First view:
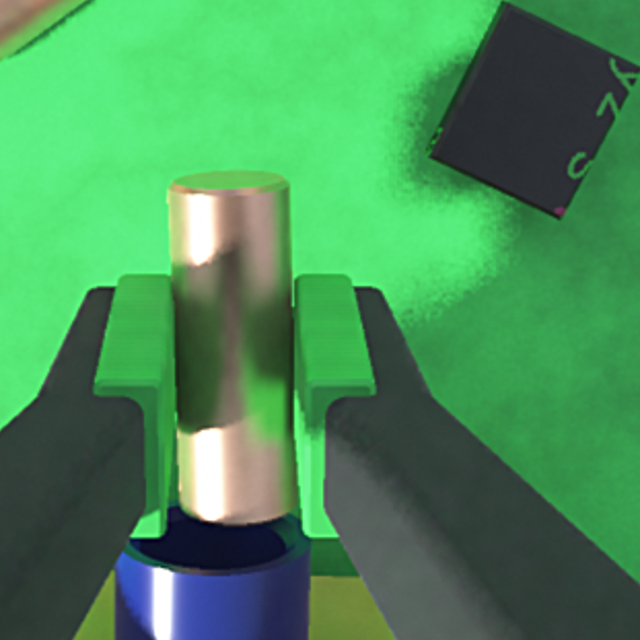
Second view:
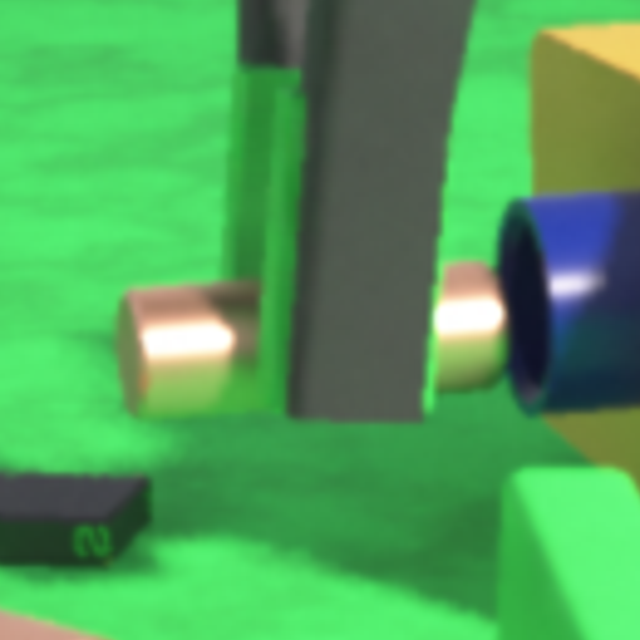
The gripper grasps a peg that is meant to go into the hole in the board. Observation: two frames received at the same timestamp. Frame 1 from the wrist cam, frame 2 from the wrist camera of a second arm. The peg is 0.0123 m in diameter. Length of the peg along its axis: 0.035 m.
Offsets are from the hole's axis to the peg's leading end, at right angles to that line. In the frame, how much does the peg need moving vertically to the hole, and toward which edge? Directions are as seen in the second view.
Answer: 1.4 mm, toward the top edge
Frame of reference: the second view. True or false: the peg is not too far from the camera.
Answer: False
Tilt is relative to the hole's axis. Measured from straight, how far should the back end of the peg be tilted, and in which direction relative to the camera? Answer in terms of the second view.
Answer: 3°, away from the camera
